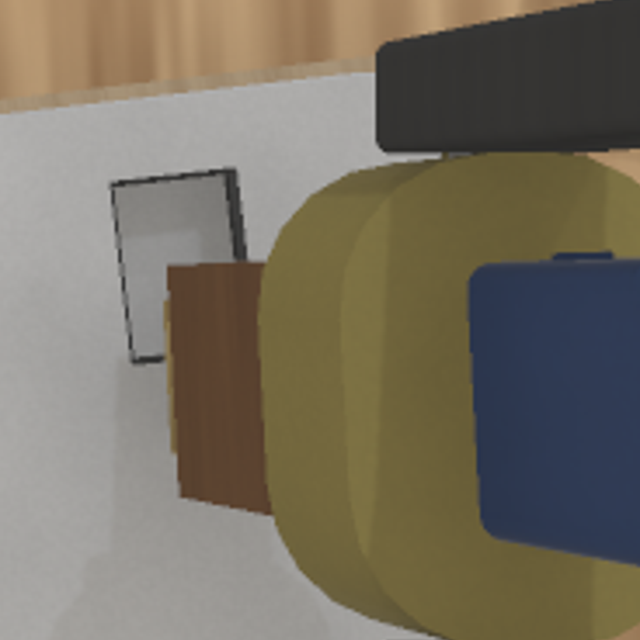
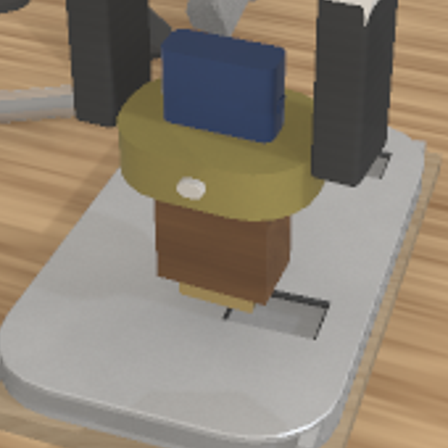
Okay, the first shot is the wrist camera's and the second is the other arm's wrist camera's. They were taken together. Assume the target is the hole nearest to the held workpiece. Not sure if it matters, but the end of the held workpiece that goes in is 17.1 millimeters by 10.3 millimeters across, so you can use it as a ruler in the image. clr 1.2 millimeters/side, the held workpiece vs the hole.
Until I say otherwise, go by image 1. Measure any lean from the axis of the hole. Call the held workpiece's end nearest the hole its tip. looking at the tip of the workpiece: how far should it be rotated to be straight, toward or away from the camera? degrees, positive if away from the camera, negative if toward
+4.7°

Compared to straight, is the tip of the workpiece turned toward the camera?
Yes

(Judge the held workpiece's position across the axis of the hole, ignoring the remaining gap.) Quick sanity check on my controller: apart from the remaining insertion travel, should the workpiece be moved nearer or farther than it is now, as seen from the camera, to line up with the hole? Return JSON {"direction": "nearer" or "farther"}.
{"direction": "nearer"}

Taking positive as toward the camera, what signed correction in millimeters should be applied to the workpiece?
+2.2 mm

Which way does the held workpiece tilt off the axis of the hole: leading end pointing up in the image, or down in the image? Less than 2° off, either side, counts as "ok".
ok

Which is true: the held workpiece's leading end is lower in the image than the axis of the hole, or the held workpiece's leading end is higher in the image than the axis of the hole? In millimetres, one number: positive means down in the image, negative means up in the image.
11.9

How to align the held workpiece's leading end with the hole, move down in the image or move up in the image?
up

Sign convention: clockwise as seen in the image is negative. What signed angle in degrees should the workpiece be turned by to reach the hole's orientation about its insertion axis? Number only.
4.0

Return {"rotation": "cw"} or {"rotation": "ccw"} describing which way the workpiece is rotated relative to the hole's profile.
{"rotation": "cw"}
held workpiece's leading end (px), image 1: (210,374)
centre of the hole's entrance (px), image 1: (184,266)
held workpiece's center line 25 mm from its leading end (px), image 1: (364,387)
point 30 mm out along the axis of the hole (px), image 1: (340,265)
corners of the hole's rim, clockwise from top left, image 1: (116,187), (231,173), (252,346), (137,359)
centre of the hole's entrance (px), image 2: (276,310)
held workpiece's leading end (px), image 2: (224,289)
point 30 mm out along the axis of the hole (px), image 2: (282,195)
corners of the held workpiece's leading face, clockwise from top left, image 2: (198,267), (266,285), (250,313), (181,294)
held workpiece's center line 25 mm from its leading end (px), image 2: (223,200)
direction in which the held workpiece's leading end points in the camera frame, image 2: [0.05, 0.81, 0.58]
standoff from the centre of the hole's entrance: 2.6 mm
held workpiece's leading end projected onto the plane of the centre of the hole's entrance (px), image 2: (223,299)
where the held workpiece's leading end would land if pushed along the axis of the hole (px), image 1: (198,373)

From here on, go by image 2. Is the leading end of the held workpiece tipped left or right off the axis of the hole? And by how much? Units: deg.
1.1° right
